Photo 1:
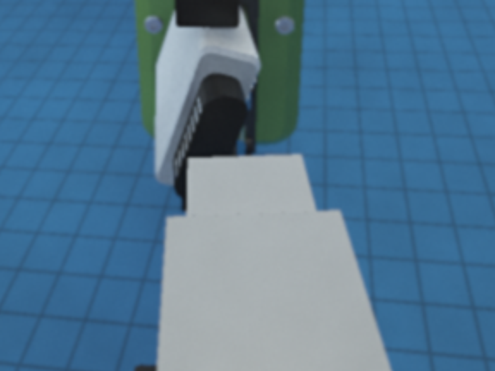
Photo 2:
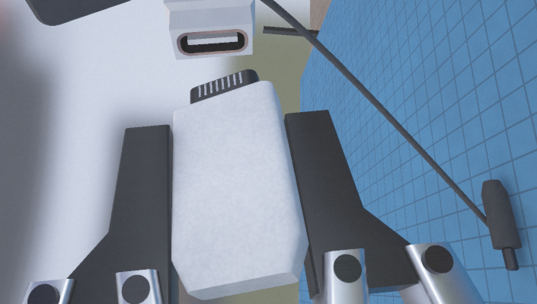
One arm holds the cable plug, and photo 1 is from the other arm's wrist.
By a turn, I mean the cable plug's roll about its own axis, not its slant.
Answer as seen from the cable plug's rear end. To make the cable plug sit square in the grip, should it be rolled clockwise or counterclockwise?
Clockwise
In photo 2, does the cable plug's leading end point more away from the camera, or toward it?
Away
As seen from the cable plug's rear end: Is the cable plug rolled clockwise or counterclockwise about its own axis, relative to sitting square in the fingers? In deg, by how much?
Counterclockwise, 19 deg
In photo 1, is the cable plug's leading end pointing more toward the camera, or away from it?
Toward
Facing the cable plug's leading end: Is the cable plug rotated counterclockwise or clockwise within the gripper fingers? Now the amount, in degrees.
Clockwise, 19 deg
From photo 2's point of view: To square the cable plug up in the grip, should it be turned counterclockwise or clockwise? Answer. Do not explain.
Clockwise
